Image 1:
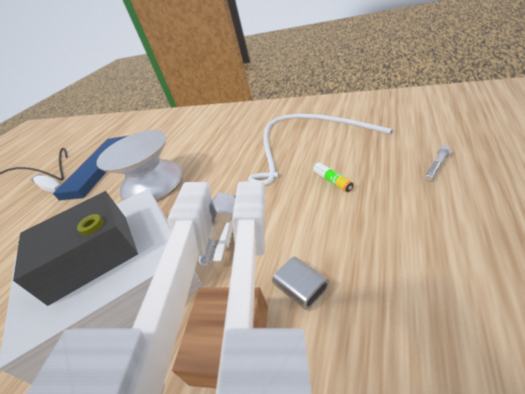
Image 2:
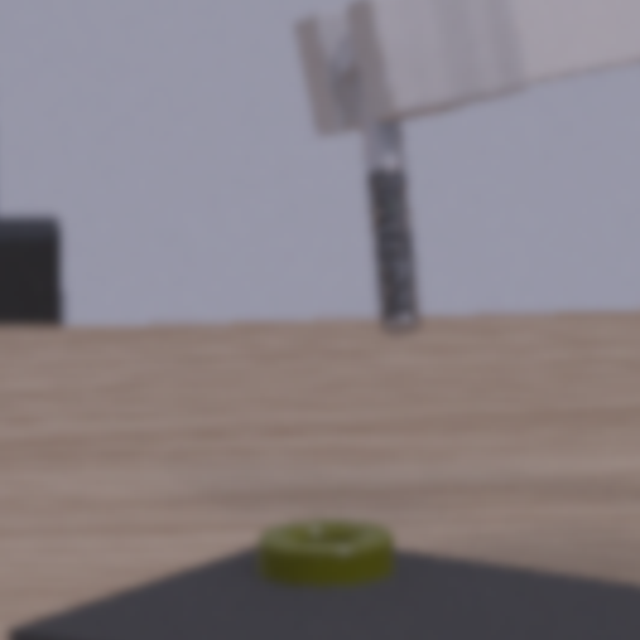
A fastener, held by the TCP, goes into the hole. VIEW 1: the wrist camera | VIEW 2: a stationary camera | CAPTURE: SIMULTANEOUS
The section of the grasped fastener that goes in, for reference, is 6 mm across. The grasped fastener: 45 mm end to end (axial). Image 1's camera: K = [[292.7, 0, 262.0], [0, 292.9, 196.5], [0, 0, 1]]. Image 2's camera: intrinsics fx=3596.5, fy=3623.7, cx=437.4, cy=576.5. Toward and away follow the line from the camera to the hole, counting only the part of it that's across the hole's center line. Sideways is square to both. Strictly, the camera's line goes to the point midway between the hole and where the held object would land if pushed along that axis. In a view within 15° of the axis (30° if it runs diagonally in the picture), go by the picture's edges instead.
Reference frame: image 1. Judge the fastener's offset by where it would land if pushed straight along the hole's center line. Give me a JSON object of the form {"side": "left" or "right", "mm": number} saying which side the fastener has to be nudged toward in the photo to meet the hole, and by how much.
{"side": "left", "mm": 35.1}
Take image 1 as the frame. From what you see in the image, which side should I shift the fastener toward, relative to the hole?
The left
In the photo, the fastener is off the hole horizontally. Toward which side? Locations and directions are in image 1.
The right side
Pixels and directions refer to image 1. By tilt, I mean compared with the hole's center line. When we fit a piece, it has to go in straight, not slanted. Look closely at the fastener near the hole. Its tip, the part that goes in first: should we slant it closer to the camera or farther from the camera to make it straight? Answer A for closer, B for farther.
A
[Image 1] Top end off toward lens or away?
toward
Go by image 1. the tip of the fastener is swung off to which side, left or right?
left
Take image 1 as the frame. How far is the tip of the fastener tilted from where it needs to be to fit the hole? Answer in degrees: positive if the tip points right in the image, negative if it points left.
-17°
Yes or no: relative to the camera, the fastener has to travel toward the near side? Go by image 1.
No
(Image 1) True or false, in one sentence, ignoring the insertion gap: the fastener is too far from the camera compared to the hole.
False, it is not too far from the camera.
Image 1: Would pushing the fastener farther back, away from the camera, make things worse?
No
